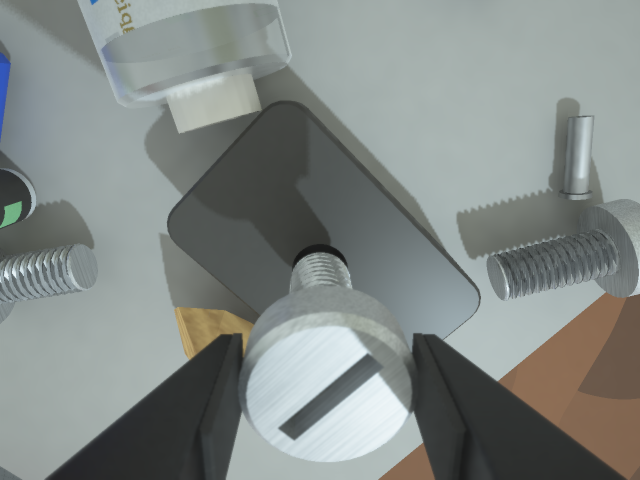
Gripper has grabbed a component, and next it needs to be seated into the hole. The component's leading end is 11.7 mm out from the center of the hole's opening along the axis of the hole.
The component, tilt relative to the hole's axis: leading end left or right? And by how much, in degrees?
1° left
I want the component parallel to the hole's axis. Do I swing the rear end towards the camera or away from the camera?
towards
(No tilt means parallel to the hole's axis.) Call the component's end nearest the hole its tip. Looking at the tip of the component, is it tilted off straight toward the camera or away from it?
Toward
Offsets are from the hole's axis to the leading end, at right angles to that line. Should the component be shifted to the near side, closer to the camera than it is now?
No
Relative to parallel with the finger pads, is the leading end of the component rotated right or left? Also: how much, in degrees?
1° left
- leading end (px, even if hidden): [320, 278]
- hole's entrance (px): [320, 270]
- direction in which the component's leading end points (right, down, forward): [-0.02, -0.33, 0.94]
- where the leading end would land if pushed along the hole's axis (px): [319, 265]
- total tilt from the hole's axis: 2°
